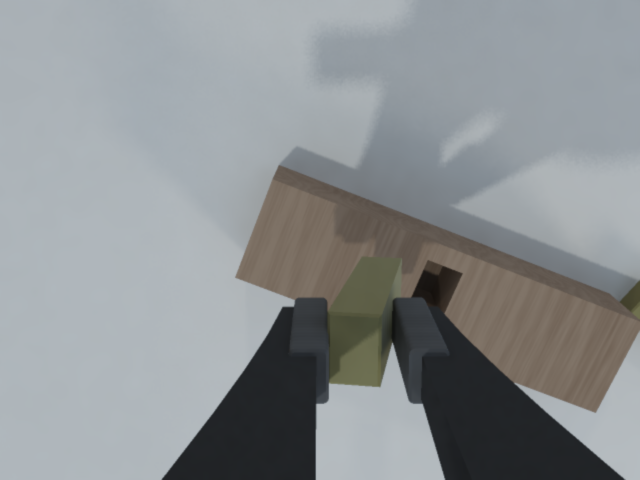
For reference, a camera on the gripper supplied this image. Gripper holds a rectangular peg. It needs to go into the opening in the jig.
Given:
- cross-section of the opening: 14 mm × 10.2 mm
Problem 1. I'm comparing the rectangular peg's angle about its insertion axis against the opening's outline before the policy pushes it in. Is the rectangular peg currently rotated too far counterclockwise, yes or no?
Yes.

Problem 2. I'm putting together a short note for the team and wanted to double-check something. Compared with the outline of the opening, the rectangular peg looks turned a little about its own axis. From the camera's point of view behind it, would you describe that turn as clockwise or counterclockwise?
Counterclockwise

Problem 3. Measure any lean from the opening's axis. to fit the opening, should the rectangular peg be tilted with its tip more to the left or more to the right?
left

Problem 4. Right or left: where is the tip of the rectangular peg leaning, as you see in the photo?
right

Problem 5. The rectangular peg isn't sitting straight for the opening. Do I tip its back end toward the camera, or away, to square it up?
Away

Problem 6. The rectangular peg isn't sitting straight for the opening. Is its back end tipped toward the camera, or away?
Toward

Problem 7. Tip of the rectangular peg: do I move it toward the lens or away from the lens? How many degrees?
Toward the lens, 7°

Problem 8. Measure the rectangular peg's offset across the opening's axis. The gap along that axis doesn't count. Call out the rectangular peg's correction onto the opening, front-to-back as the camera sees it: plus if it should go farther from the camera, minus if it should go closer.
+12.1 mm

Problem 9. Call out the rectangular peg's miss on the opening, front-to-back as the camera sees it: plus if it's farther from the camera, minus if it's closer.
-12.1 mm

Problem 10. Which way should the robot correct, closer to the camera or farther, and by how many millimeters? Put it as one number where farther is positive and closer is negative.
+12.1 mm

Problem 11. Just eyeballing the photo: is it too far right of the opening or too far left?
It's too far left.

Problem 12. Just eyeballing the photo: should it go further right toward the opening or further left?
It should go further right.
